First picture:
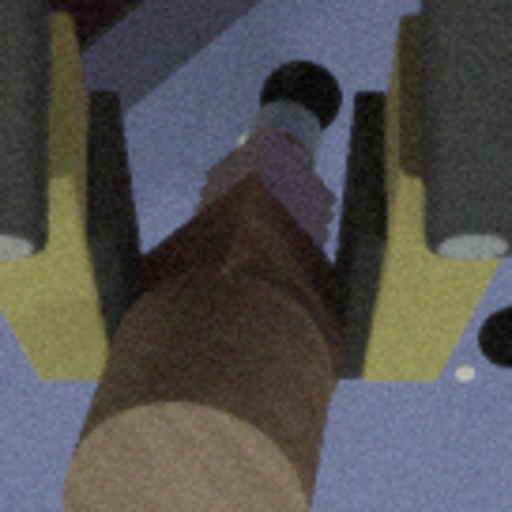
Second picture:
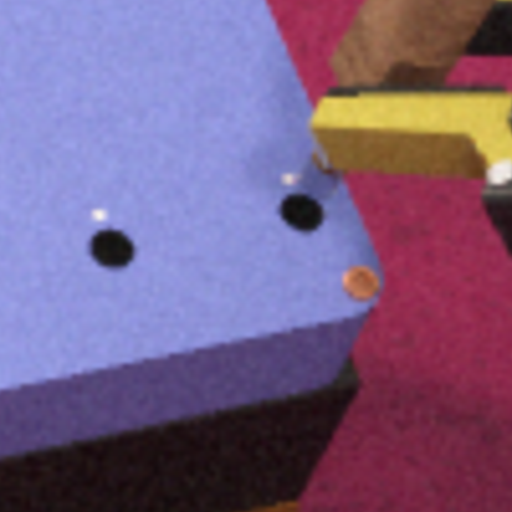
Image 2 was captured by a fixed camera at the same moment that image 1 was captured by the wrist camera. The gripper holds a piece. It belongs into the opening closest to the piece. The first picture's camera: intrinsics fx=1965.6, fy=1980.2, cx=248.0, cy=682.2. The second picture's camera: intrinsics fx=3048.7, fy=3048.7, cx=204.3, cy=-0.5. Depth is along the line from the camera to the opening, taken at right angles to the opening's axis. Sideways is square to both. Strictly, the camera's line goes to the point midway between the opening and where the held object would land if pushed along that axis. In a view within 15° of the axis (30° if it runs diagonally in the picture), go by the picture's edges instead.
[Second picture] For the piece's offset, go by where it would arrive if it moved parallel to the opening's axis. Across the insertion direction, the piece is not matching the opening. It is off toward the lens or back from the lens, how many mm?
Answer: Back from the lens, 1 mm.

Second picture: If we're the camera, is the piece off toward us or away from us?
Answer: away from us

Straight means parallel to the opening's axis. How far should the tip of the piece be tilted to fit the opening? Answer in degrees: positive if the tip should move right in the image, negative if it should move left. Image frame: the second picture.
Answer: +5°

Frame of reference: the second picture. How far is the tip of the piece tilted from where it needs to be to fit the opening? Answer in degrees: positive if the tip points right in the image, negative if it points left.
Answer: -5°

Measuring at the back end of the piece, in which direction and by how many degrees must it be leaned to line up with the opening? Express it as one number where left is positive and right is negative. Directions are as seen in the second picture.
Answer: +5°

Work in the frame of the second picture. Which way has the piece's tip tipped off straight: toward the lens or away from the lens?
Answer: Toward the lens, by 5°.
